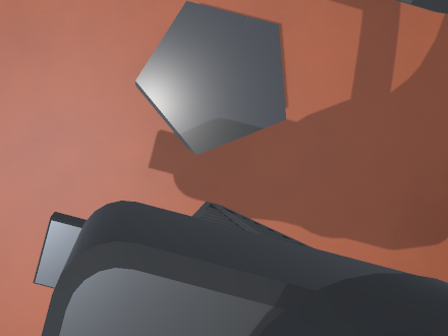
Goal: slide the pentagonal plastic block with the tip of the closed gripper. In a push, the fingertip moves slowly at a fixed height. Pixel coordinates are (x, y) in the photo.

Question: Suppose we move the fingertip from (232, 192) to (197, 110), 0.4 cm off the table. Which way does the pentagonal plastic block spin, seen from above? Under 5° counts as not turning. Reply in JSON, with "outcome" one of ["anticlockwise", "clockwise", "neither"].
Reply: {"outcome": "clockwise"}
